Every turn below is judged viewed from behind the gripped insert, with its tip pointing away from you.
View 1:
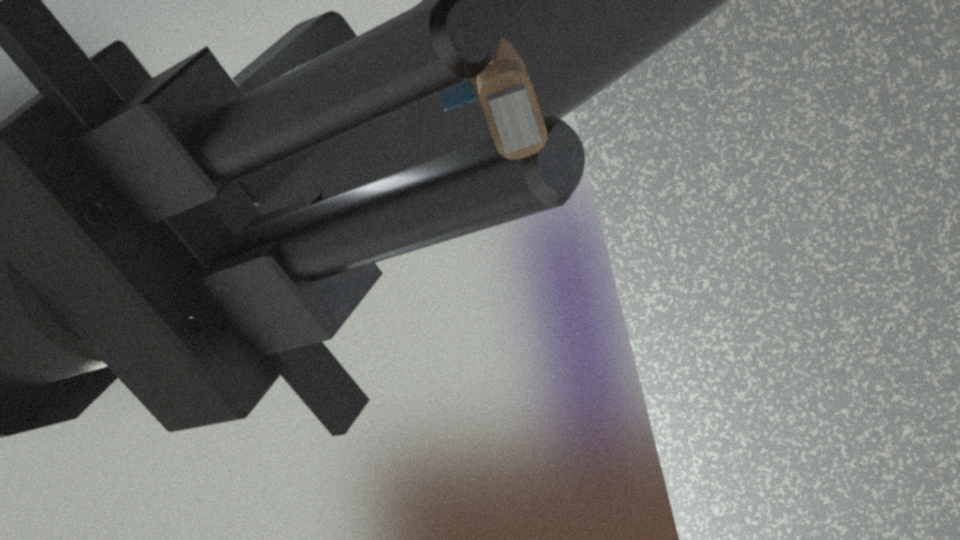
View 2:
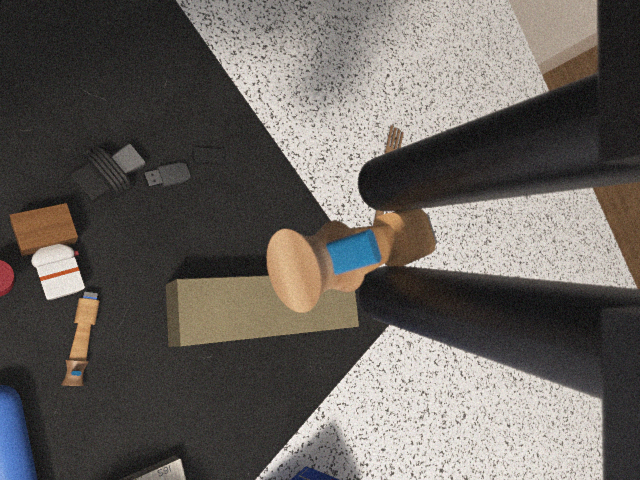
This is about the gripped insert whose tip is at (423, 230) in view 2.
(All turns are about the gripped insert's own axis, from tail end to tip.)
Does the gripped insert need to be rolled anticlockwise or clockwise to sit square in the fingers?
Clockwise

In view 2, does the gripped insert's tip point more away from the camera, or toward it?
Away

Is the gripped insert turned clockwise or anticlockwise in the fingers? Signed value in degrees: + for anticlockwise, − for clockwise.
15
